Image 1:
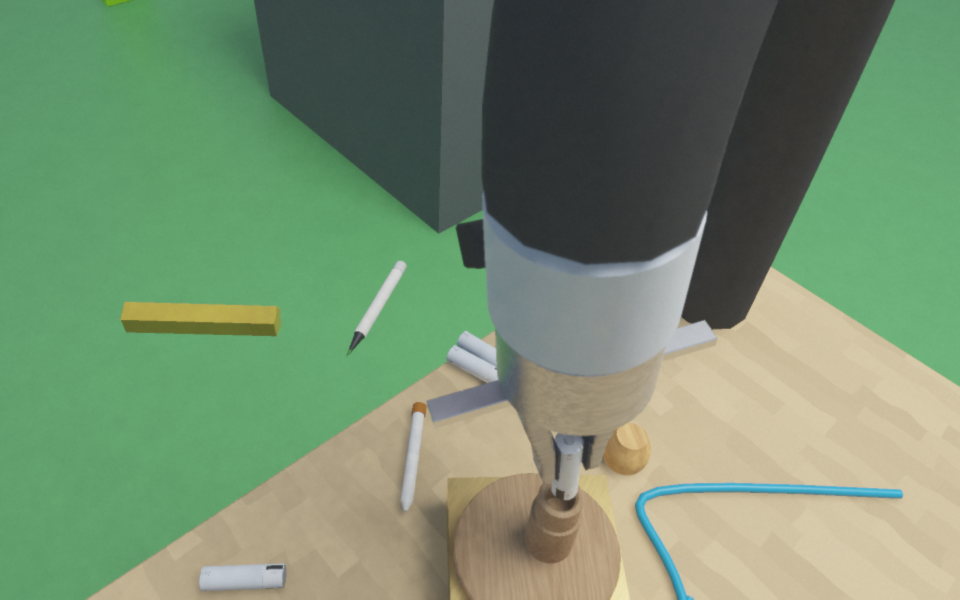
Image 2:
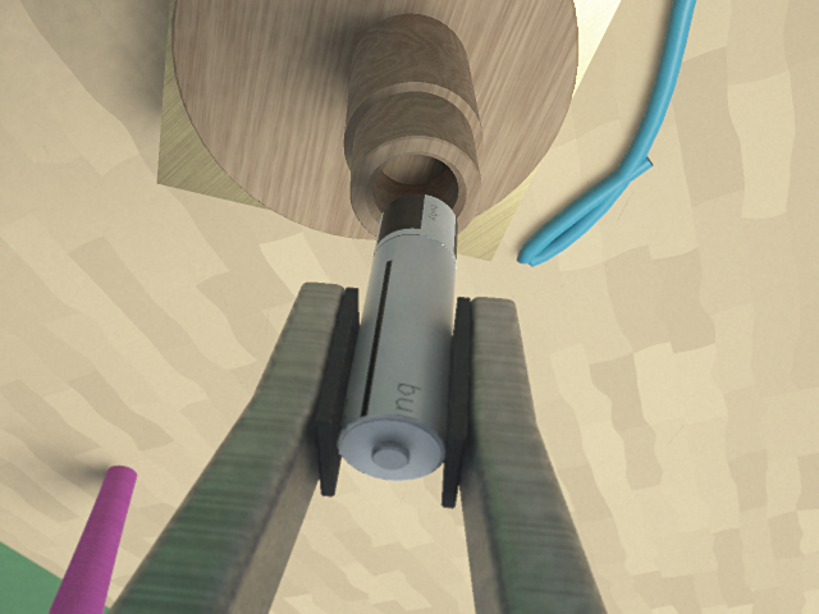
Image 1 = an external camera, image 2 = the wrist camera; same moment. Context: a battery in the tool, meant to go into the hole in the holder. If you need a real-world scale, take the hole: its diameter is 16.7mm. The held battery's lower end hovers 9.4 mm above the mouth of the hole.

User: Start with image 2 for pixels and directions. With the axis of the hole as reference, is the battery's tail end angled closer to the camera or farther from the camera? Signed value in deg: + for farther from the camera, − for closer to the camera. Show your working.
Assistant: Tip at (419, 225)
50 mm back along its center line: (391, 451)
If it were straight, that would be at (430, 454)
The difference has a component of 3.1 px closer to the camera
At about 4.55 px/mm, that's 3.1 / 4.55 = 0.7 mm
Its tail end leans asin(0.7 / 50) = 1° that way, so its tip points farther from the camera
Answer: -1
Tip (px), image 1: (564, 488)
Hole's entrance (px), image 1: (561, 496)
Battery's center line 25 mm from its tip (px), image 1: (566, 465)
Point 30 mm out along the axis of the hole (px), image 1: (569, 468)
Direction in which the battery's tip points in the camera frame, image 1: [0.04, 0.66, 0.75]
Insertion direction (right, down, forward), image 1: [-0.06, 0.68, 0.73]
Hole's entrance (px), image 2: (416, 196)
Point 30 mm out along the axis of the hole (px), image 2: (421, 301)
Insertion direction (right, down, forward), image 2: [-0.02, -0.68, 0.73]
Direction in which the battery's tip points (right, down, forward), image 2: [0.08, -0.67, 0.74]
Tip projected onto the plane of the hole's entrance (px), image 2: (417, 197)
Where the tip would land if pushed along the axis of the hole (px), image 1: (561, 496)
